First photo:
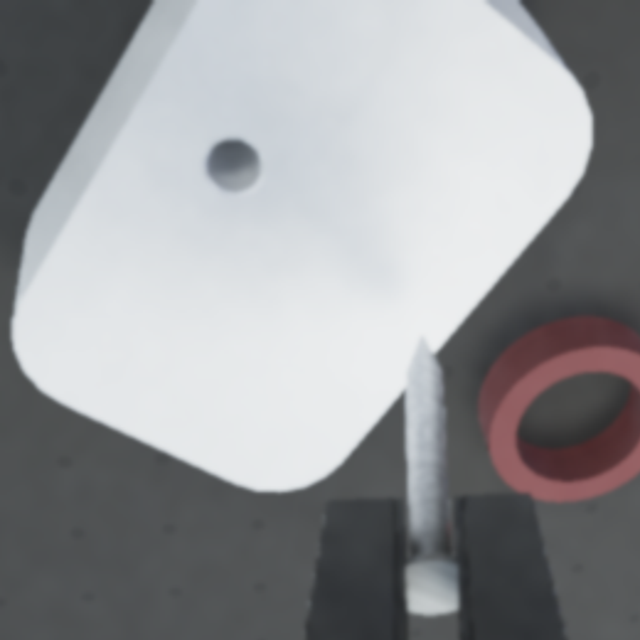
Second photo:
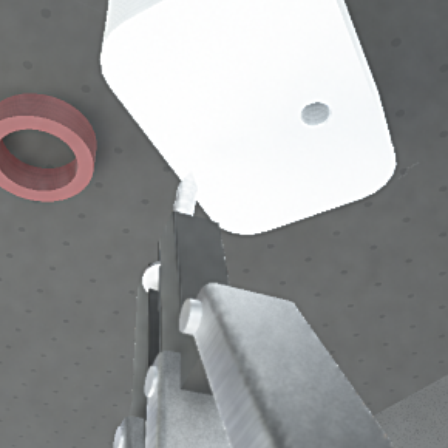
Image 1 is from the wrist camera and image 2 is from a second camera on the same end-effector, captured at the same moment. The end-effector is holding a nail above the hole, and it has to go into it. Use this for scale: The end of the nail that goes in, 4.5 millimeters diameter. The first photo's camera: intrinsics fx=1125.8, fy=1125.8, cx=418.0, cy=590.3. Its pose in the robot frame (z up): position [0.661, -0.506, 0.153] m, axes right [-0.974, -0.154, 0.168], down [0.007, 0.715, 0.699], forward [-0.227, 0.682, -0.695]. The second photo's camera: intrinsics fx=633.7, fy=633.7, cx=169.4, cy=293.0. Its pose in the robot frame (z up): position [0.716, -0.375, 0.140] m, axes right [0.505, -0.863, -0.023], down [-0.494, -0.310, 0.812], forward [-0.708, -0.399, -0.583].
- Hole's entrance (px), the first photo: (234, 167)
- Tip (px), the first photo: (422, 336)
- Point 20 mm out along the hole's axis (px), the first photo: (244, 251)
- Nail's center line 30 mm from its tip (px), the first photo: (429, 519)
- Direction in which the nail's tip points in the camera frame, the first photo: [-0.03, -0.82, 0.57]
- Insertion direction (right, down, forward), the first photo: [-0.17, -0.70, 0.70]
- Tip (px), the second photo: (191, 172)
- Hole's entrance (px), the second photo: (315, 115)
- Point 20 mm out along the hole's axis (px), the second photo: (326, 177)
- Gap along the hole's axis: 6.2 mm
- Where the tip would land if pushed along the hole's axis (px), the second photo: (191, 154)
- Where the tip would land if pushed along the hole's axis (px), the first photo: (414, 311)
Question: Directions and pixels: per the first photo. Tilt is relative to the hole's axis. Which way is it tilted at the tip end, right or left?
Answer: right
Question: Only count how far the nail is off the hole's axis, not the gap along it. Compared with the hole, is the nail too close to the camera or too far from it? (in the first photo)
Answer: Too far
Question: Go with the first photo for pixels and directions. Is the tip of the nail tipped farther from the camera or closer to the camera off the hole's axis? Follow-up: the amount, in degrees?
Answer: Closer, 8.8 degrees
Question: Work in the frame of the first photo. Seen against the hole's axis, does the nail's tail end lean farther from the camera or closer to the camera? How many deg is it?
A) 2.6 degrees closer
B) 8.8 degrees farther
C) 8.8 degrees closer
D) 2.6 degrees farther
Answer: B
